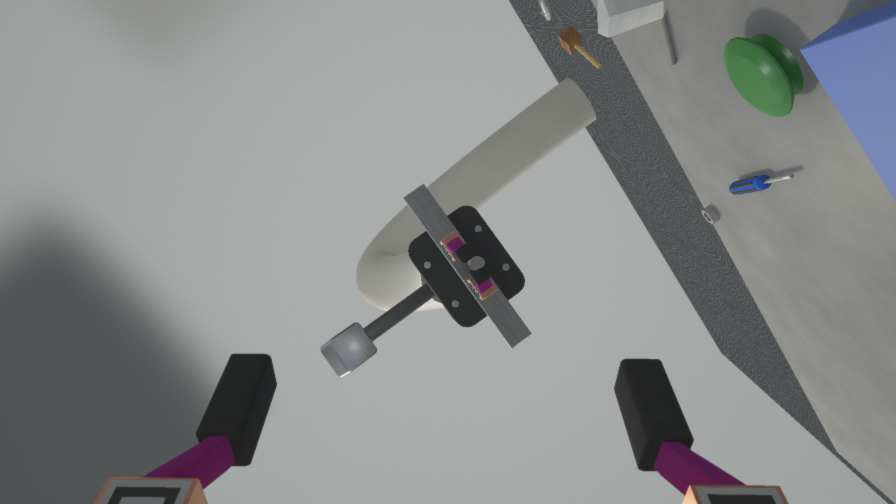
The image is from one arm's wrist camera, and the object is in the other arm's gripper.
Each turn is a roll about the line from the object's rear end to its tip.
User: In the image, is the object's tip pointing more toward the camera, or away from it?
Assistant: toward

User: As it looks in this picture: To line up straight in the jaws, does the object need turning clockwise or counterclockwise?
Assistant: counterclockwise
